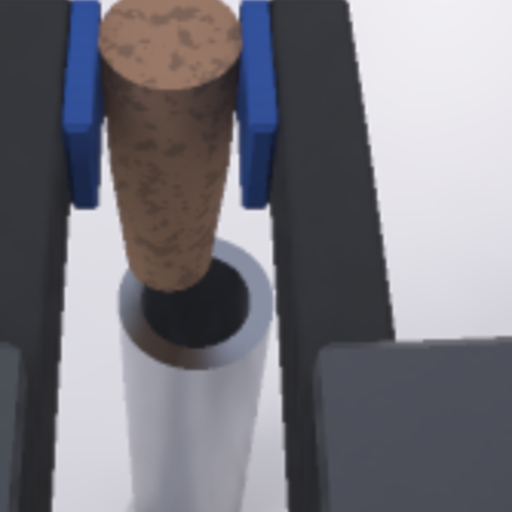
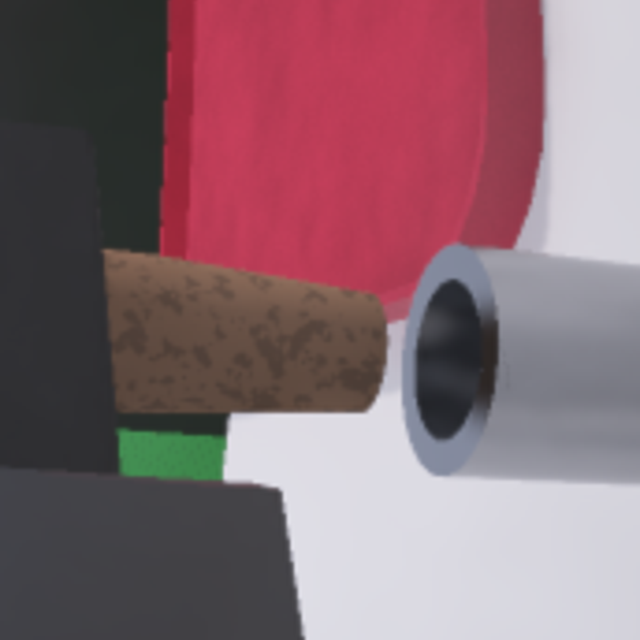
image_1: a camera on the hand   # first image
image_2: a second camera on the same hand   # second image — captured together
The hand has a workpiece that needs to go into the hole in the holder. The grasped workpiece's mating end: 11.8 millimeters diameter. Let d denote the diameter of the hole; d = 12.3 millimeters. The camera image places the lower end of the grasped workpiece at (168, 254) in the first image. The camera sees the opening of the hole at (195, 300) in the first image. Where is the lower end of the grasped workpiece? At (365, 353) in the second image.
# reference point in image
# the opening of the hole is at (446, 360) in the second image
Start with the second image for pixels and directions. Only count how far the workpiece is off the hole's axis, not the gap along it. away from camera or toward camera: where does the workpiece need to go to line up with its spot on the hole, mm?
toward camera, 4.1 mm
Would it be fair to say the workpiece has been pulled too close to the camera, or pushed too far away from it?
pushed
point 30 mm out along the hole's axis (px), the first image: (202, 131)
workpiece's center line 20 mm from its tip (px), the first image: (169, 140)
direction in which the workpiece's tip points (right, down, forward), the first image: [-0.01, 0.68, 0.74]
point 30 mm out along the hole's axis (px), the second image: (57, 328)
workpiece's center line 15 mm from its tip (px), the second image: (179, 336)
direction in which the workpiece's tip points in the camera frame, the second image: [0.99, 0.09, 0.08]
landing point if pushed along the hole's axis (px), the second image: (424, 358)
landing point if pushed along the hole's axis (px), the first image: (168, 278)
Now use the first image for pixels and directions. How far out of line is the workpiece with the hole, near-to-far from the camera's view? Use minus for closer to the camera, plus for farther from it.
+2.7 mm
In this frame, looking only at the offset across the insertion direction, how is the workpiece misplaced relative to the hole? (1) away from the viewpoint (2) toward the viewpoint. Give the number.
1
